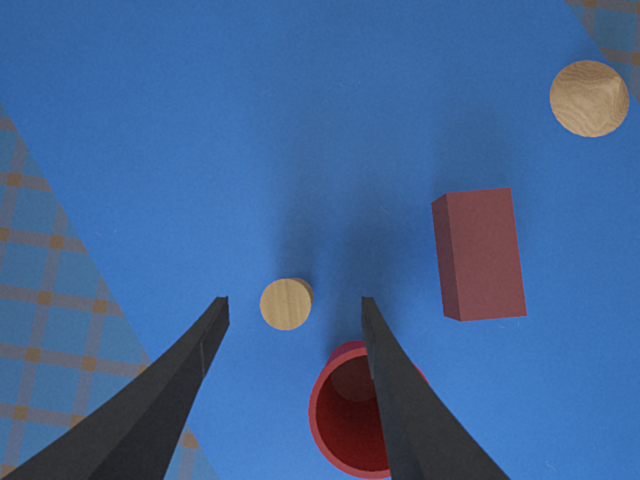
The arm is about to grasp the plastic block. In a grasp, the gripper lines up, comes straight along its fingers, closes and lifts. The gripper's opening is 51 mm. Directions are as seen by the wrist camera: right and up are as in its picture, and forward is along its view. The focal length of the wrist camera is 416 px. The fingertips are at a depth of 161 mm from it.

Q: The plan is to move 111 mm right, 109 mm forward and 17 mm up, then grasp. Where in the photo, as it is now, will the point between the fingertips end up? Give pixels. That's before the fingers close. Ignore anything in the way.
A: (476, 256)

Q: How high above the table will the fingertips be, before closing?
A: 19 mm

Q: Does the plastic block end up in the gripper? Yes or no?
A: Yes
